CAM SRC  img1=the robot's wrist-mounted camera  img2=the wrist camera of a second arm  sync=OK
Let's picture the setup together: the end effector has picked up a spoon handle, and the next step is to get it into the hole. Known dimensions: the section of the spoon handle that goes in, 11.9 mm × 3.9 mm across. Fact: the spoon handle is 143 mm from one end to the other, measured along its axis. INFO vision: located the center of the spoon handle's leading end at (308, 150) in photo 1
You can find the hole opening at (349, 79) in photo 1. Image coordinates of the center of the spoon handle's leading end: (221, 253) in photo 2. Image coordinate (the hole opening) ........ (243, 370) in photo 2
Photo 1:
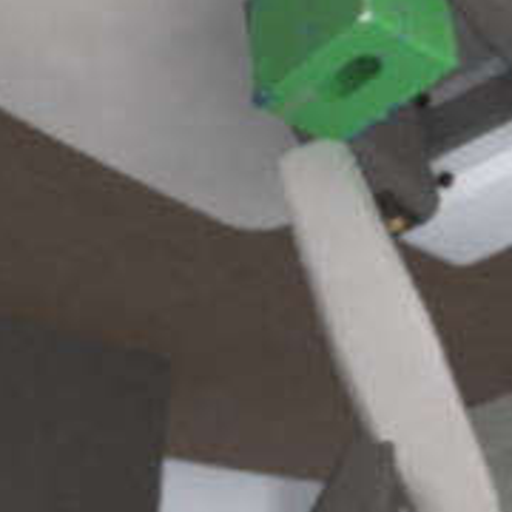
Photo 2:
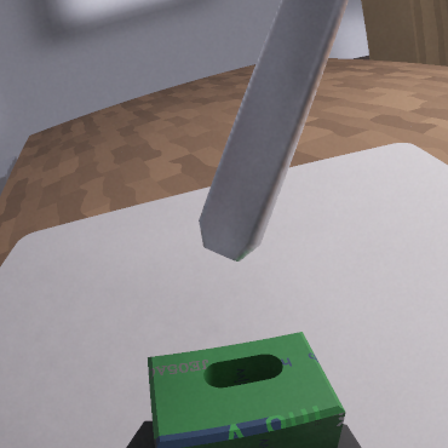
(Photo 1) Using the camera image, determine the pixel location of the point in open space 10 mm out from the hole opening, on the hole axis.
(354, 123)
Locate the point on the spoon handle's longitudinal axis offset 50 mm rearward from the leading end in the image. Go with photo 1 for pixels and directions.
(380, 336)
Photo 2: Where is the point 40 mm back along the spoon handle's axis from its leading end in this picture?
(299, 41)
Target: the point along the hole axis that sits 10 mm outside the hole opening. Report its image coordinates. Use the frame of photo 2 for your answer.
(241, 330)
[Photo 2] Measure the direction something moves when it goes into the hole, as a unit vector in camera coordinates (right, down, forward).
[0.02, 0.91, 0.41]
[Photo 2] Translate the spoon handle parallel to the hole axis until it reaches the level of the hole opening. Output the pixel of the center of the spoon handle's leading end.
(227, 336)
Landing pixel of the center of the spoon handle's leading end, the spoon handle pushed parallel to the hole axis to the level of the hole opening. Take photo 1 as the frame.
(302, 59)
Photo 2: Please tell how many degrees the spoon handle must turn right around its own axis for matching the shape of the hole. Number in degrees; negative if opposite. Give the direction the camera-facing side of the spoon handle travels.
34.9
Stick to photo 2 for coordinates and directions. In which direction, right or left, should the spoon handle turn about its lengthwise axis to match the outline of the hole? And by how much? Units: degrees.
Right, 34.9°
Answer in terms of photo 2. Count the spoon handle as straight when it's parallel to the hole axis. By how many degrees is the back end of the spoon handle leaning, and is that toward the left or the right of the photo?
22.5°, toward the right.
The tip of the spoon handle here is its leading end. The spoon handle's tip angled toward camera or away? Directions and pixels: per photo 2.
toward
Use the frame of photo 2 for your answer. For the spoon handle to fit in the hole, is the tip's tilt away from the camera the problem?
No
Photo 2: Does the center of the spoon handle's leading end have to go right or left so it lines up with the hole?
Right
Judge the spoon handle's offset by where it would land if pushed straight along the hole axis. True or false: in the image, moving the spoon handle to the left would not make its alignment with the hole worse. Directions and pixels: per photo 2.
False
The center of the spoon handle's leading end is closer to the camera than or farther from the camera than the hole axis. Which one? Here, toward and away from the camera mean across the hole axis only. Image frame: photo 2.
Farther
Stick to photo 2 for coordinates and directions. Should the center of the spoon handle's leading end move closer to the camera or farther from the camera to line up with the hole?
Closer
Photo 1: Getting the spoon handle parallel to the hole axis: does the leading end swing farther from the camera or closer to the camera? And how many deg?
Closer, 27.6°
